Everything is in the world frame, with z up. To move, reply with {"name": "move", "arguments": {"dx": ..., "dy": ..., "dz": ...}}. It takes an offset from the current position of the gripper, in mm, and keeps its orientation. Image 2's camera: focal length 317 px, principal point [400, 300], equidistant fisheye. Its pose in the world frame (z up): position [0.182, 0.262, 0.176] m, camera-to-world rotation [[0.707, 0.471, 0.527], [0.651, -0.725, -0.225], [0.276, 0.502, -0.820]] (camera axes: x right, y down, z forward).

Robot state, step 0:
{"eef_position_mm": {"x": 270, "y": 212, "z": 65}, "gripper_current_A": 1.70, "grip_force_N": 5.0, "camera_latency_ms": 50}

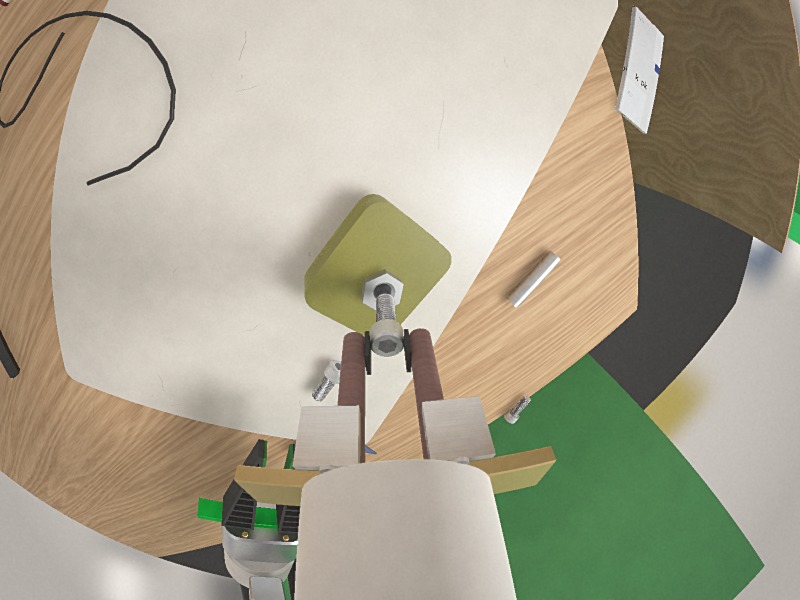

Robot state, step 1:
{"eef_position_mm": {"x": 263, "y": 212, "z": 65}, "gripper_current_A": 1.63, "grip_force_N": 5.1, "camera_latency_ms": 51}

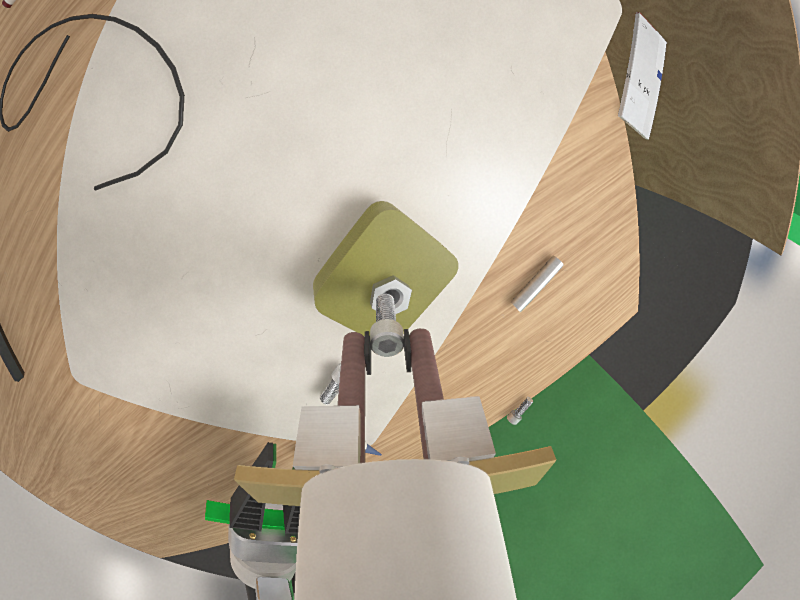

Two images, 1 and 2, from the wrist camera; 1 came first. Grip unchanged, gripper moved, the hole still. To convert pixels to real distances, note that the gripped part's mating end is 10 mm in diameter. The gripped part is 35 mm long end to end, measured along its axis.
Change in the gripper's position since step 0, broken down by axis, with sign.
{"x": -7, "y": 0, "z": 0}
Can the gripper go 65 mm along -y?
{"name": "move", "arguments": {"dx": 0, "dy": -65, "dz": 0}}
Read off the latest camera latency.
51 ms
